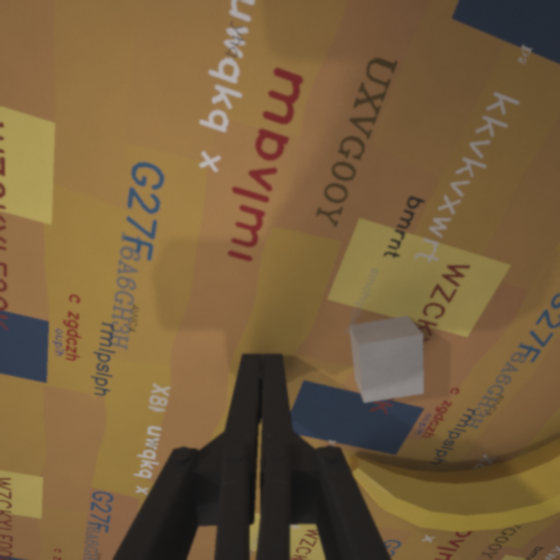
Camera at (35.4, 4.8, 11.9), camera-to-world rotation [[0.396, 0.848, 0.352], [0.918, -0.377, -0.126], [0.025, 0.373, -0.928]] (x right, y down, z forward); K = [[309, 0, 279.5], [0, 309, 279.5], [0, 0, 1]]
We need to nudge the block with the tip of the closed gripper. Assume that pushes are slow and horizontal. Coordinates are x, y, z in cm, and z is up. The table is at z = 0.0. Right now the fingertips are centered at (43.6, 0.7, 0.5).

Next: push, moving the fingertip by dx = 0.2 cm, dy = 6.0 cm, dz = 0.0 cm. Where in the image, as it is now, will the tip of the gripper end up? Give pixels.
(390, 331)

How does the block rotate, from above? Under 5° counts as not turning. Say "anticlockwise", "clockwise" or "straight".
clockwise
